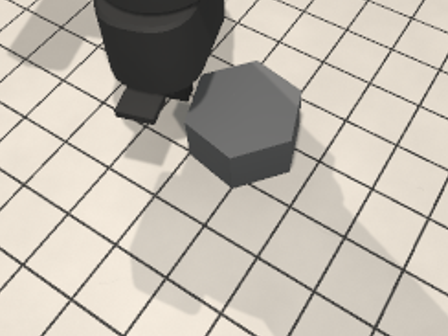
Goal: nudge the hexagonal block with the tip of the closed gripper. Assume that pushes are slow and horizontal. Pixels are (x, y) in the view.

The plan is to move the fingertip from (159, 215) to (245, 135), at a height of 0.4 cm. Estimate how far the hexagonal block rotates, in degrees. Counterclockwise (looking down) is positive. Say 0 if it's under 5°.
0
